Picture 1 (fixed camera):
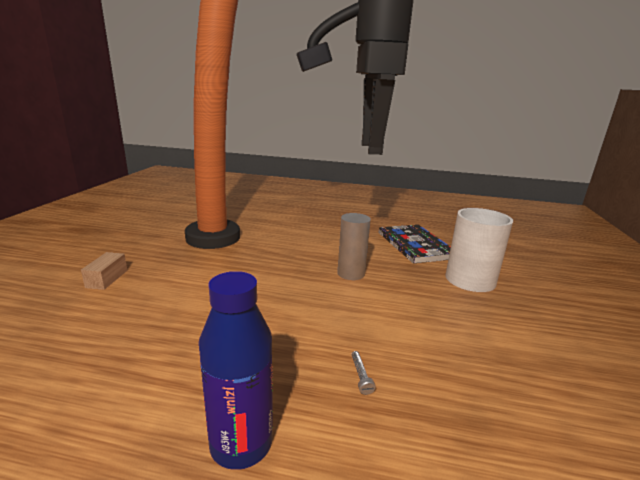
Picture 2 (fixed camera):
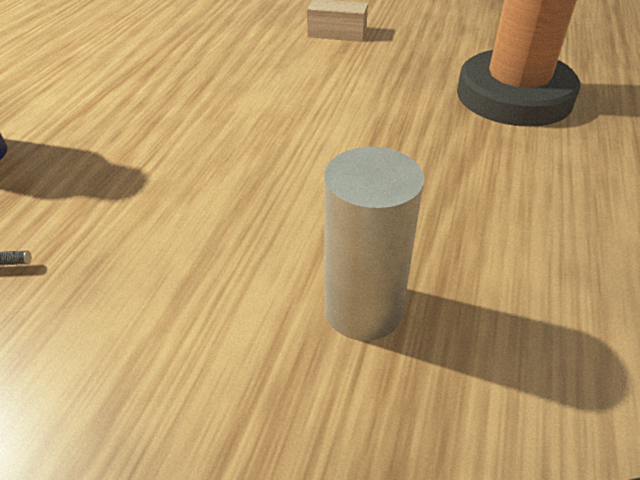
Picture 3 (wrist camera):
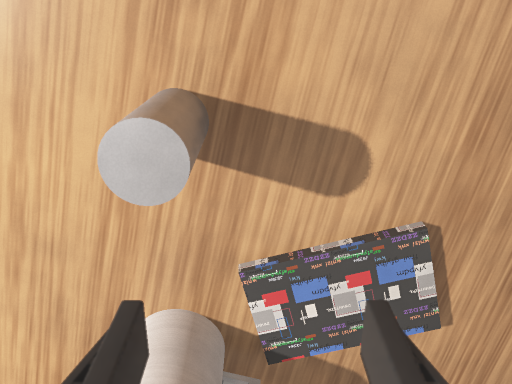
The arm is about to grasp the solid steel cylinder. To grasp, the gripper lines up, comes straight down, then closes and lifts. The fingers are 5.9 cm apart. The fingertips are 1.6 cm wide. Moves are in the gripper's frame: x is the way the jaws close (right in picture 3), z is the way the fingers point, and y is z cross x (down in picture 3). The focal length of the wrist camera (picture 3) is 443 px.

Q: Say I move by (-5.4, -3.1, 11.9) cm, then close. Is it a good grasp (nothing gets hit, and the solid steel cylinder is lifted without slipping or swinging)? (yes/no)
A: yes
